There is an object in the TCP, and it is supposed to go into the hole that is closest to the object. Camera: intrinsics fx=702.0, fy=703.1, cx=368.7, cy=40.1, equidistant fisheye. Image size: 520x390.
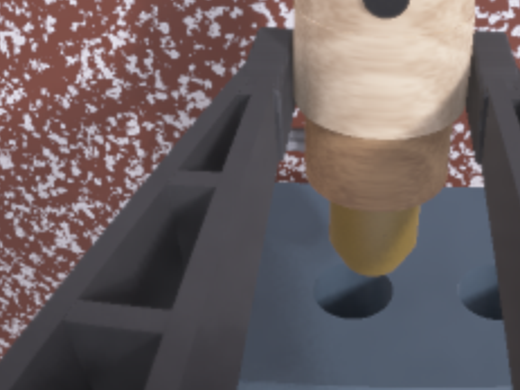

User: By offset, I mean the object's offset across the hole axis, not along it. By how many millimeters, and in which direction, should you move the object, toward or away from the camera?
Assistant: 6.2 mm away from the camera

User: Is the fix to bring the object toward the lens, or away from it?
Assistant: Away from the lens, 6.2 mm.

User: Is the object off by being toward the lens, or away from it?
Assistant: Toward the lens, 6.2 mm.

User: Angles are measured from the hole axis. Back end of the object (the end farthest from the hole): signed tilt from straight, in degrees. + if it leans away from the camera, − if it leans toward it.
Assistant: 2°

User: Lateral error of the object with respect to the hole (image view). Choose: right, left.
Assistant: Right

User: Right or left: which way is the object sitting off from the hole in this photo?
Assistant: right

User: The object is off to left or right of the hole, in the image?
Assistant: Right
